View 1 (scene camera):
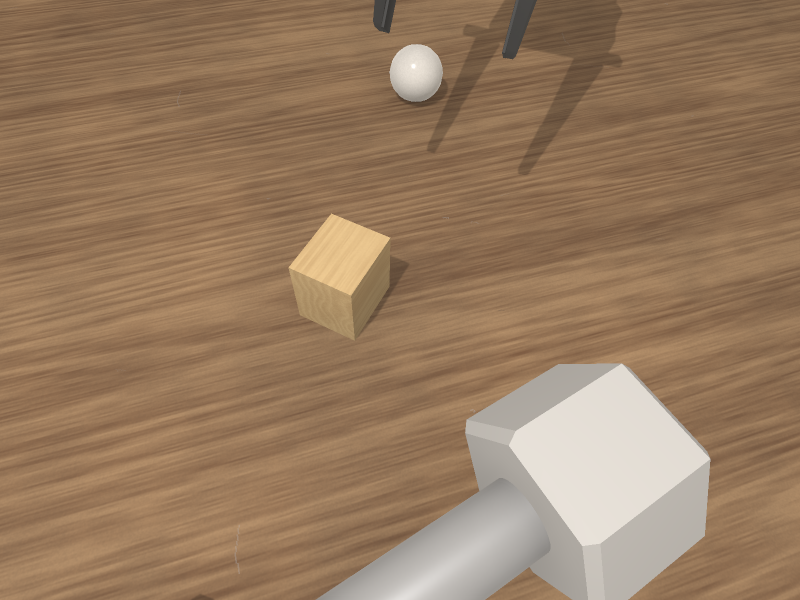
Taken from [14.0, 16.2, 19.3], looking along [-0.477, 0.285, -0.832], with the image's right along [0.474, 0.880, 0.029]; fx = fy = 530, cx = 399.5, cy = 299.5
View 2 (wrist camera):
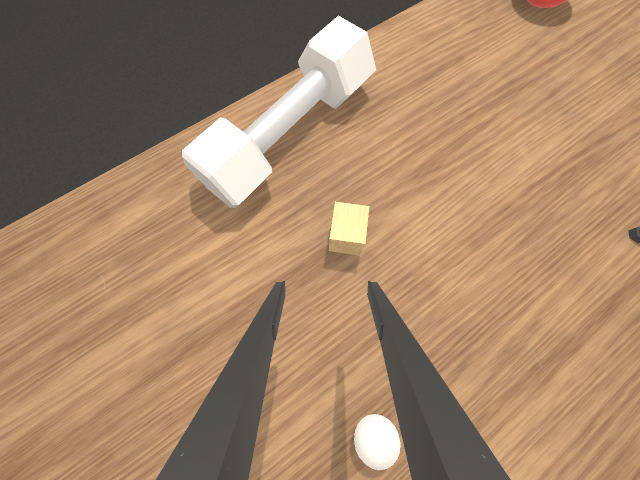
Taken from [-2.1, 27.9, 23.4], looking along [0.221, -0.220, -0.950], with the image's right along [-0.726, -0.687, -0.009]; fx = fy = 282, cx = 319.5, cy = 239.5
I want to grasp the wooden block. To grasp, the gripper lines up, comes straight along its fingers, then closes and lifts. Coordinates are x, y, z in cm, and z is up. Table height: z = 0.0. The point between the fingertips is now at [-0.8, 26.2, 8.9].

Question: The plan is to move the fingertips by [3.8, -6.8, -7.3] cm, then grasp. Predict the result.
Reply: It's held firmly, and lifts cleanly.

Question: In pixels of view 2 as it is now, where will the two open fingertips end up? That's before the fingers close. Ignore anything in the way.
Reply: [322, 210] and [372, 210]
